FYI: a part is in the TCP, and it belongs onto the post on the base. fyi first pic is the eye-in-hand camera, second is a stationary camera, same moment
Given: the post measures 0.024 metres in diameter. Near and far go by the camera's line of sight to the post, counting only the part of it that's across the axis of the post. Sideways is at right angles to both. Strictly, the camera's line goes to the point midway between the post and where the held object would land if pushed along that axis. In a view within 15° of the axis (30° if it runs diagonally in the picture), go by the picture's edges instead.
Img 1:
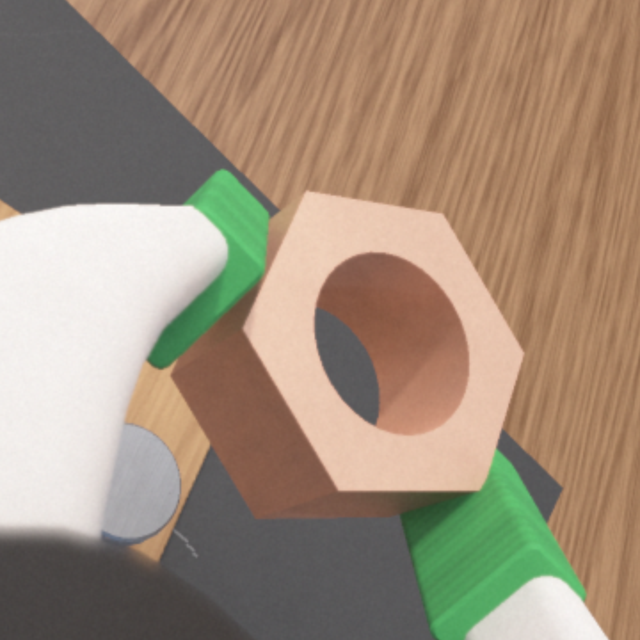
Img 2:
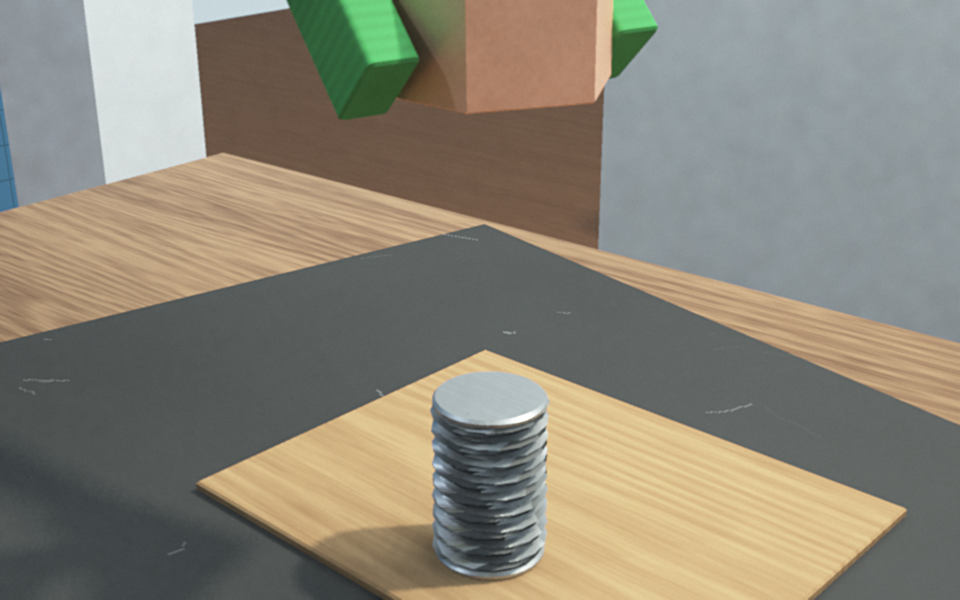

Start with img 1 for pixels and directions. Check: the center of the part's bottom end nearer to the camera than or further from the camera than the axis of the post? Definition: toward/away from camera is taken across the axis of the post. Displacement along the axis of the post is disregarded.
further
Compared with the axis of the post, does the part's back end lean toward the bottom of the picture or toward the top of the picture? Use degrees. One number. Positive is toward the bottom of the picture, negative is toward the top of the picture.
0
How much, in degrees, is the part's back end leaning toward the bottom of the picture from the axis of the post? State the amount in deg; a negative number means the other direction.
0
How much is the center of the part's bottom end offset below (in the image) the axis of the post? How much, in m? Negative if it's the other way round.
-0.0004
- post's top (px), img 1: [127, 480]
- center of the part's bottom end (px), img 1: [309, 384]
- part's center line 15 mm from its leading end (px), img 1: [370, 354]
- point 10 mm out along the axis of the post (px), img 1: [149, 469]
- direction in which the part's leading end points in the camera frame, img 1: [-0.51, 0.26, 0.82]
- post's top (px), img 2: [489, 395]
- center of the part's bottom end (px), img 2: [495, 85]
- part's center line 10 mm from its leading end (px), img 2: [494, 28]
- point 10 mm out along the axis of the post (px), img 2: [489, 349]
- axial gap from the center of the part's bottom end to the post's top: 0.0623 m
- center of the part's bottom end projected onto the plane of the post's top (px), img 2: [494, 399]
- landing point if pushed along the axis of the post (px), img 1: [135, 474]
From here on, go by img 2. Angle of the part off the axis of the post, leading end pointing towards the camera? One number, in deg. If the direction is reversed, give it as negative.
0
